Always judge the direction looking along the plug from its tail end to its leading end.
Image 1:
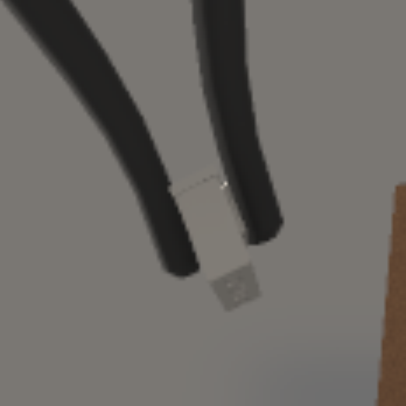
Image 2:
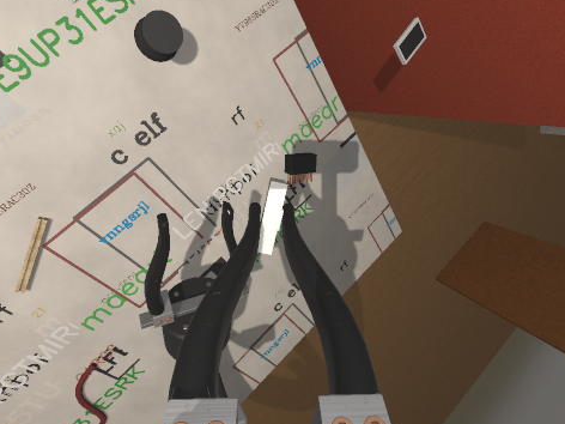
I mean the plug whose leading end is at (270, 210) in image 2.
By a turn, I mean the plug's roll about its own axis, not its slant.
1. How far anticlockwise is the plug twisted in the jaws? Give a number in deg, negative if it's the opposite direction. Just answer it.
-10
